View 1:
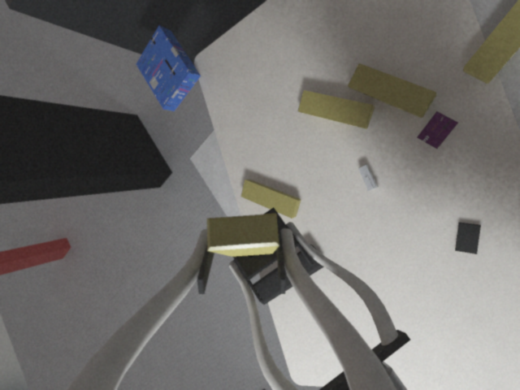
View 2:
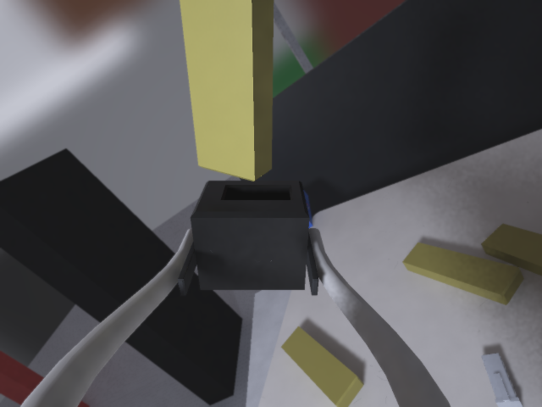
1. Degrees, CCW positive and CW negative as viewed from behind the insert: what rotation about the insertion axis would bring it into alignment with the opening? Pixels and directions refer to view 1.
30°
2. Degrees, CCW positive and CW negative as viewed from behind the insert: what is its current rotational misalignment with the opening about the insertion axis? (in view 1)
-30°
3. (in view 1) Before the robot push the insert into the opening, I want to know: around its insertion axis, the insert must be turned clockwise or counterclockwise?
Counterclockwise
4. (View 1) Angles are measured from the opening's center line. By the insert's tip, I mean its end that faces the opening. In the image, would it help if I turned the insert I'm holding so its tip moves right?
Yes
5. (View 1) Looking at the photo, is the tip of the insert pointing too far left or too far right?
It's pointing too far left.
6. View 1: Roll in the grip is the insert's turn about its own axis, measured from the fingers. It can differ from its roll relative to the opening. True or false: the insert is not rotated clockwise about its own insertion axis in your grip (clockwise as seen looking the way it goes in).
True
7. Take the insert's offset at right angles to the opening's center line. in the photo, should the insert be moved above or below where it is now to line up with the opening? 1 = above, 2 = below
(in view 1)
1
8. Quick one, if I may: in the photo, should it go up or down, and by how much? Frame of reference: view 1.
Up, 6.4 mm
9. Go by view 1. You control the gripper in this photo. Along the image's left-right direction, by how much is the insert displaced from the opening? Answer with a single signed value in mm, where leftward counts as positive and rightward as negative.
+6.5 mm
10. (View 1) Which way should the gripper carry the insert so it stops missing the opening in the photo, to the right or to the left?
It should carry it to the right.
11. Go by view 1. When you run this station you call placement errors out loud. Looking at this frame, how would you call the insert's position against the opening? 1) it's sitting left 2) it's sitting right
1
